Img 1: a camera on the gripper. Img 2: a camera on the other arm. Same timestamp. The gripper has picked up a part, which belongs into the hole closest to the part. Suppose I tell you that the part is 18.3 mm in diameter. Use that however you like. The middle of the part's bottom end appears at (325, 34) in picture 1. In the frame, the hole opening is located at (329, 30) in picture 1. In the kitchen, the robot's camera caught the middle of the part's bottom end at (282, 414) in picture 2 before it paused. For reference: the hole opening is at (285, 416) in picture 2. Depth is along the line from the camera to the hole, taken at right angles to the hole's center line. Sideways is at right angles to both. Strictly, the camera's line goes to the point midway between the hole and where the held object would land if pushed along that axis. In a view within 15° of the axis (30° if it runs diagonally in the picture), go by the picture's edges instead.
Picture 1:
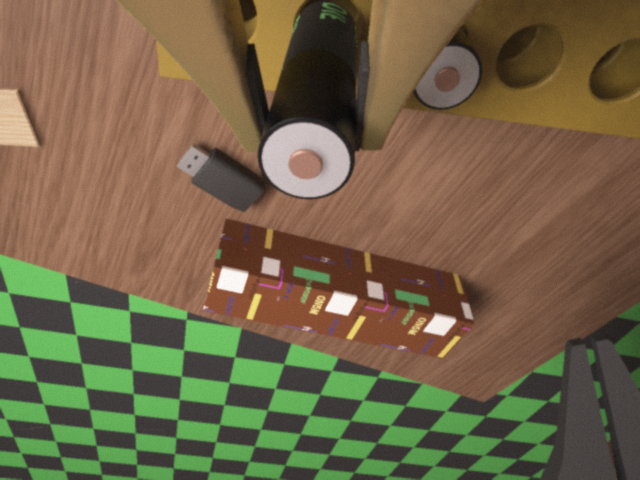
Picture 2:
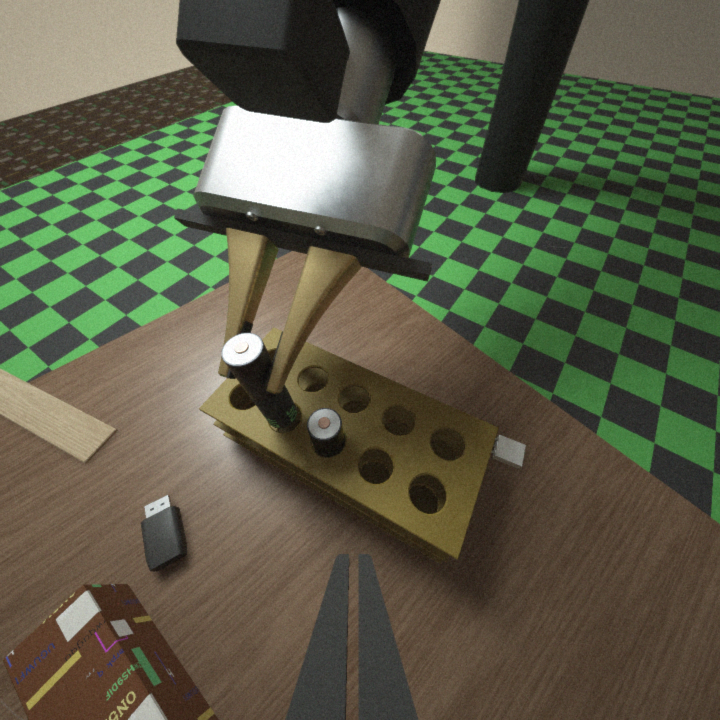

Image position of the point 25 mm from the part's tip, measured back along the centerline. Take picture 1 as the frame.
(319, 71)
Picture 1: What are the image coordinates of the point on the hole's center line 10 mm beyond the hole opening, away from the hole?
(329, 43)
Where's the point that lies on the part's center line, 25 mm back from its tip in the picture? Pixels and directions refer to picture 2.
(269, 393)
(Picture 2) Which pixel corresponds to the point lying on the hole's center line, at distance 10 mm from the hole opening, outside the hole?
(281, 409)
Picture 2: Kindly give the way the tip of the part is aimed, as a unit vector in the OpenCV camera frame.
[0.06, 0.58, 0.81]
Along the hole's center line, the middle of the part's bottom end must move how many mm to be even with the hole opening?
2.7 mm
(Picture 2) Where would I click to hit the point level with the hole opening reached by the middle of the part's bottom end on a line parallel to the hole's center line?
(283, 416)
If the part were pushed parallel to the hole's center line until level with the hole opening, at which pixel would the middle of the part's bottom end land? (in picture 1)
(325, 31)
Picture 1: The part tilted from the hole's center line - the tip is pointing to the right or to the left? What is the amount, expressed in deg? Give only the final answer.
3° right
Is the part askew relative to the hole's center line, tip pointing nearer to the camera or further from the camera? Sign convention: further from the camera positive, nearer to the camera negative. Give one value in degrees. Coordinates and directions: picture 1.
-1
